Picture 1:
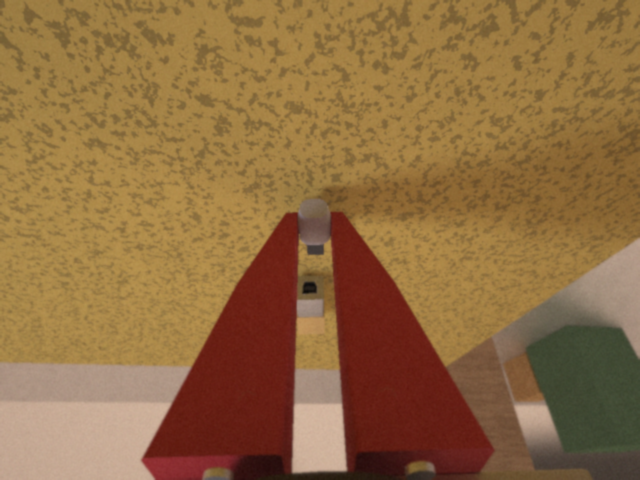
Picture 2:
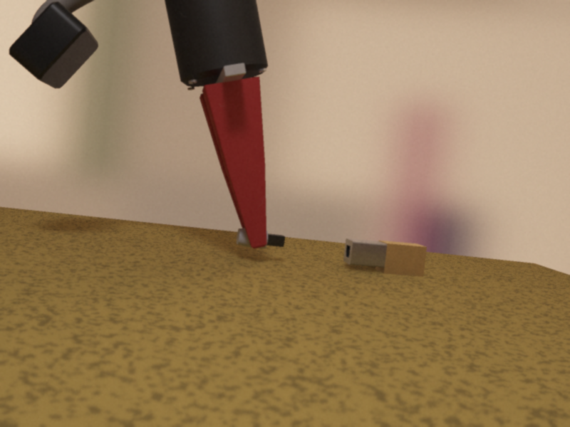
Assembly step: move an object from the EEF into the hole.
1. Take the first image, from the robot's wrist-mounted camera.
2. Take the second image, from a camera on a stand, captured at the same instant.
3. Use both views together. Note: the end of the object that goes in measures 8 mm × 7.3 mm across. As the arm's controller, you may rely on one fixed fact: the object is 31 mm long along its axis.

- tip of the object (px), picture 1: [315, 249]
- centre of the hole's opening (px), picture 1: [309, 287]
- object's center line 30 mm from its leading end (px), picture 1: [313, 209]
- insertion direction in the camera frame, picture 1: [0.00, 0.59, 0.81]
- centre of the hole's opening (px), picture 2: [347, 251]
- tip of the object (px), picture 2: [283, 241]
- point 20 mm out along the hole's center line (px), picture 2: [319, 248]
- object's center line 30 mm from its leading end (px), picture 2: [239, 236]
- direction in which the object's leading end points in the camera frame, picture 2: [0.97, 0.11, 0.20]
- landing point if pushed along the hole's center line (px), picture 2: [346, 246]
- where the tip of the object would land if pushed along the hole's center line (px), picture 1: [316, 291]
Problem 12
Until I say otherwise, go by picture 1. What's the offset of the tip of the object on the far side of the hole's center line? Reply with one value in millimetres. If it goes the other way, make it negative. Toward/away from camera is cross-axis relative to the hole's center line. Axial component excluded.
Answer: -2.6
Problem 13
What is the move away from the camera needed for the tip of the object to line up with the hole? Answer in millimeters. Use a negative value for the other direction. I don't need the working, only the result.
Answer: 2.6
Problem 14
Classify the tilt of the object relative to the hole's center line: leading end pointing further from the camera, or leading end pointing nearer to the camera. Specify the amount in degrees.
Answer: further, 1°
